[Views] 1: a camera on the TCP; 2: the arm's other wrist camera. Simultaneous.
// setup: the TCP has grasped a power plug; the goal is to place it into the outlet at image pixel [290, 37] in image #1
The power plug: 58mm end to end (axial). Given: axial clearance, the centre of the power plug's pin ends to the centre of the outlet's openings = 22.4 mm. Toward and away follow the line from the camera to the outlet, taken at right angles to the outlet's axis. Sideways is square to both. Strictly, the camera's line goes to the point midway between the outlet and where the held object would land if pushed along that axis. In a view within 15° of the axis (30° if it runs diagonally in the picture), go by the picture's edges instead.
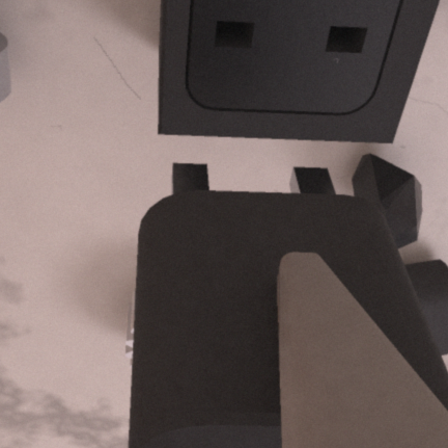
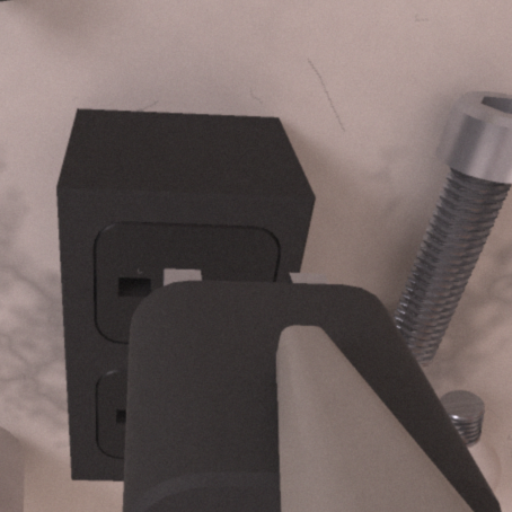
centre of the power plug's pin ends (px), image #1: (248, 172)
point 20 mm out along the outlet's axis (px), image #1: (309, 80)
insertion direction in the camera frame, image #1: [-0.01, -0.66, 0.75]
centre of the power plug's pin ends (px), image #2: (243, 279)
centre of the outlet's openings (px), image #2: (184, 289)
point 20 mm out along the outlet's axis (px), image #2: (188, 345)
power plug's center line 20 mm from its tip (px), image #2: (259, 343)
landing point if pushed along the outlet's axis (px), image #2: (230, 221)
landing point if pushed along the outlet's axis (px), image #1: (237, 116)
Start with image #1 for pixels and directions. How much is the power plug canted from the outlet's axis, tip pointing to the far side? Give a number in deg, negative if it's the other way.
-3
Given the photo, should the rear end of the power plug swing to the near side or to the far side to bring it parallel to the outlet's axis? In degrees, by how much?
near side, 3 degrees
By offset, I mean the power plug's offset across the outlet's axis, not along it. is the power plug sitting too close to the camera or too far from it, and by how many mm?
too far from the camera, 12.1 mm
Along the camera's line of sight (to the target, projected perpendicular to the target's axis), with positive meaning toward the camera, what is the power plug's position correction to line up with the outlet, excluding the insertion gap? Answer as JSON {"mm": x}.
{"mm": 12.1}
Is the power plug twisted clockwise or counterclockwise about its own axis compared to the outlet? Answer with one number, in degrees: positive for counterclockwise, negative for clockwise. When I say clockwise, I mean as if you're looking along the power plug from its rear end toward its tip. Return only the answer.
0
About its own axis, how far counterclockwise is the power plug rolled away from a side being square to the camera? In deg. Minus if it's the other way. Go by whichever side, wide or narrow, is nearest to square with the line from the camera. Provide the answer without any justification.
-16
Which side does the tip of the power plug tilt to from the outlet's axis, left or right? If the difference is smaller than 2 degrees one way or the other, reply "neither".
neither
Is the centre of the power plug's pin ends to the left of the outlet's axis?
yes
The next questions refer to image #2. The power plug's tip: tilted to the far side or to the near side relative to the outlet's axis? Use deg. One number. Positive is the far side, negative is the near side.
+3
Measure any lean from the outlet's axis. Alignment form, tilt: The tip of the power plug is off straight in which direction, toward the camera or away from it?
The tip is off straight by 3° away from the camera.
